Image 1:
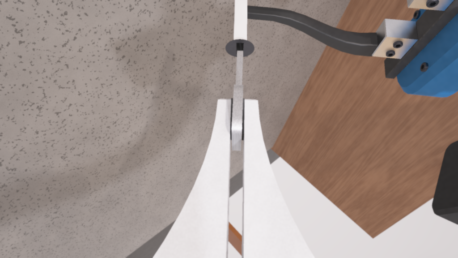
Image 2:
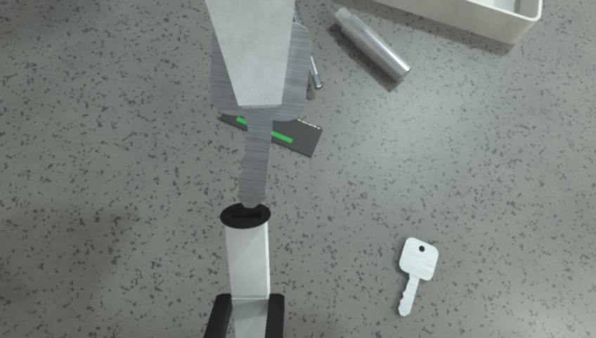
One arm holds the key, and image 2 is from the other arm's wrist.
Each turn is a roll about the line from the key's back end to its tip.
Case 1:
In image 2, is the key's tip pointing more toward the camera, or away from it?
away
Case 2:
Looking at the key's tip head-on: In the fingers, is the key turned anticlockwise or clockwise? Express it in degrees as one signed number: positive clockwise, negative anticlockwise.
0
